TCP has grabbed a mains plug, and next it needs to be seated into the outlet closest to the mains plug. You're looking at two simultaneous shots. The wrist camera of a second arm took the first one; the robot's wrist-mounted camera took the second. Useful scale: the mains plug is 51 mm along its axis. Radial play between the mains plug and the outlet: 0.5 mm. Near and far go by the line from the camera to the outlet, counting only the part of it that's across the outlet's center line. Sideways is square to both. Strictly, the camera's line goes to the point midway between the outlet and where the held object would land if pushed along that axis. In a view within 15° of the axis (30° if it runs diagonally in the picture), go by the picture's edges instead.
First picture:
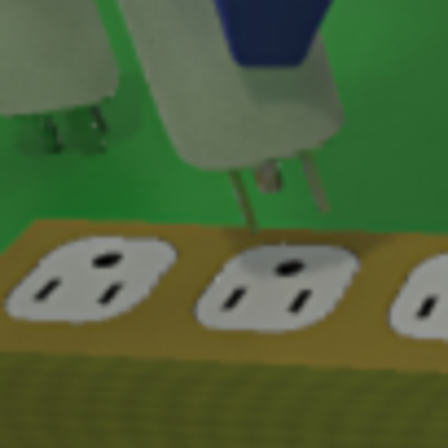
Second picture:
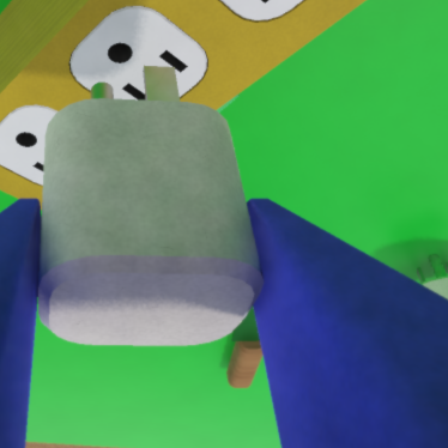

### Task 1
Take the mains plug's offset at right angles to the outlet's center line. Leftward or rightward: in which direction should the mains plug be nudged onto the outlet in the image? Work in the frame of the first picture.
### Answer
Leftward
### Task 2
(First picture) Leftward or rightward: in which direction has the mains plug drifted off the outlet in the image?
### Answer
Rightward
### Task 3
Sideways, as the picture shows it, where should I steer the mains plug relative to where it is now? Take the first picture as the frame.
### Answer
Further left
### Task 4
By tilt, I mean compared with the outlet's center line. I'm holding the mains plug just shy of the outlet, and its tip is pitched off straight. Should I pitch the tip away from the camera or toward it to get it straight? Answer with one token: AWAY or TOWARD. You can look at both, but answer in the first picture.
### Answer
TOWARD
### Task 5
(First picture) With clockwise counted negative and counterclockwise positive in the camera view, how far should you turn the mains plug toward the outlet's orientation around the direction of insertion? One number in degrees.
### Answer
-36°
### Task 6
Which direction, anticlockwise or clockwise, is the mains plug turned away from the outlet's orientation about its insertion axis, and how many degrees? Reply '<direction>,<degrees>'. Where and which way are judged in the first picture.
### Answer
anticlockwise,36
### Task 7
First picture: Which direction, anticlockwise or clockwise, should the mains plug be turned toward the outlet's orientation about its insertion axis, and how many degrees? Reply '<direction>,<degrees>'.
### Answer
clockwise,36
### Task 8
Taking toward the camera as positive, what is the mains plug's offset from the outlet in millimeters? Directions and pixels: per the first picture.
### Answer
-3.7 mm
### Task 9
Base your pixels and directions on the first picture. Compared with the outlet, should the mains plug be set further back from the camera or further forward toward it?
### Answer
Further forward
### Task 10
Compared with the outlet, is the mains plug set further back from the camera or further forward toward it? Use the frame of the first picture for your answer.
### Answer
Further back
